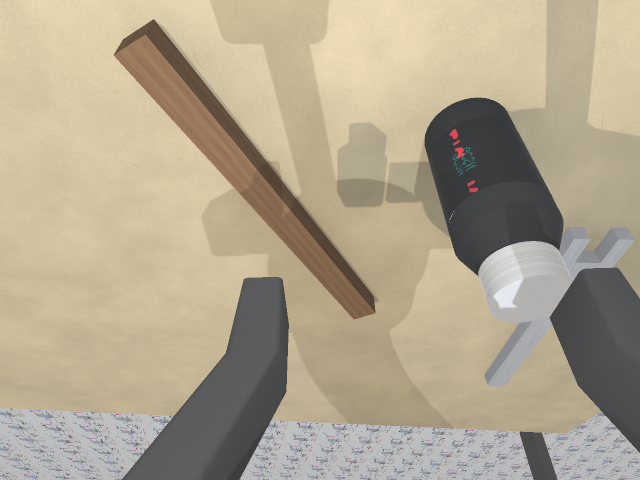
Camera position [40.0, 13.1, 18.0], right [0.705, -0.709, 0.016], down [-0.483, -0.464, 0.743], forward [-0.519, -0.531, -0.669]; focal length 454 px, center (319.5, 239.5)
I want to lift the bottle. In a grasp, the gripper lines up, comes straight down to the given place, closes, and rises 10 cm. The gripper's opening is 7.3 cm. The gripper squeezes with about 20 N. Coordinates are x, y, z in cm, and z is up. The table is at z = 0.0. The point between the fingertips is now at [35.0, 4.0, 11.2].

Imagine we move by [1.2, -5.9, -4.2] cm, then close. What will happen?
It's held firmly, and lifts cleanly.

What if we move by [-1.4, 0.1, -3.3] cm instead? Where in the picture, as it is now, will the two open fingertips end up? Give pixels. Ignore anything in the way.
[258, 235] and [481, 229]

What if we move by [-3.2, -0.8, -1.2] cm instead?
[241, 323] and [465, 317]
